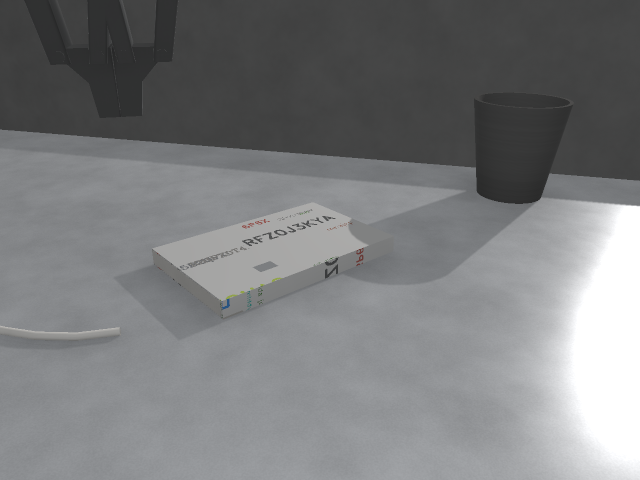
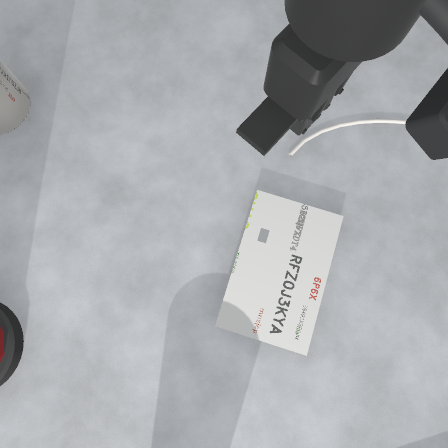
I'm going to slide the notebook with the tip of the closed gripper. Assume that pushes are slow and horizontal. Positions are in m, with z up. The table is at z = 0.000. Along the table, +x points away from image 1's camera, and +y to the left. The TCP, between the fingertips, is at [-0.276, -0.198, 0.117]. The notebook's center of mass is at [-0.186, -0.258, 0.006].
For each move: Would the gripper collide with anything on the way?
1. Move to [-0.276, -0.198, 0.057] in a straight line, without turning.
No.
